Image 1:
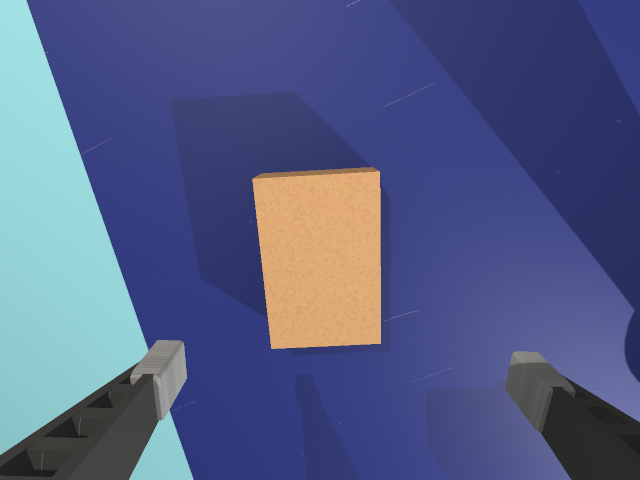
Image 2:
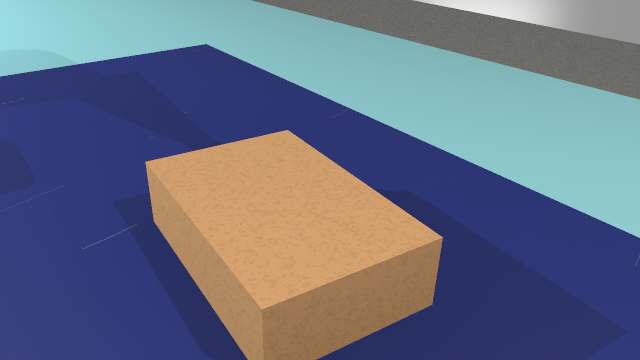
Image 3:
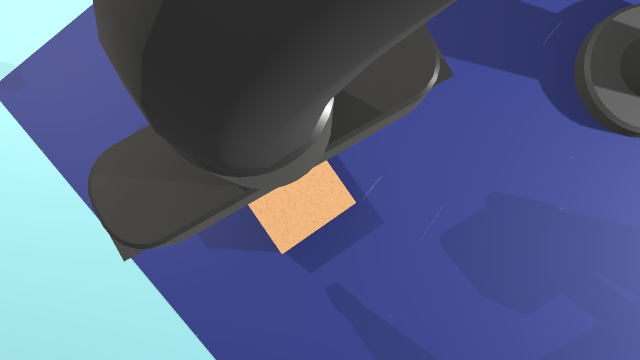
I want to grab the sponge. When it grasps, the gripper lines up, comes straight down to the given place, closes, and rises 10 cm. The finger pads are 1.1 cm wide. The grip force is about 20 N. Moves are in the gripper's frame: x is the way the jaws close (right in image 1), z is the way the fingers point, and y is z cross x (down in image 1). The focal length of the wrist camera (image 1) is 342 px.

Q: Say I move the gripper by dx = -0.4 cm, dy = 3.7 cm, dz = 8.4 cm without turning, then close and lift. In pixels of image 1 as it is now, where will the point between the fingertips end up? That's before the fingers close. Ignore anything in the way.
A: (325, 325)

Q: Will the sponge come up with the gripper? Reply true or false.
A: true

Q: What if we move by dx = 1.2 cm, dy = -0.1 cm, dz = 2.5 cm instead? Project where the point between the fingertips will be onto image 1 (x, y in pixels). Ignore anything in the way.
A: (374, 320)

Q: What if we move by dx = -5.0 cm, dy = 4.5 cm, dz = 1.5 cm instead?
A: (204, 438)
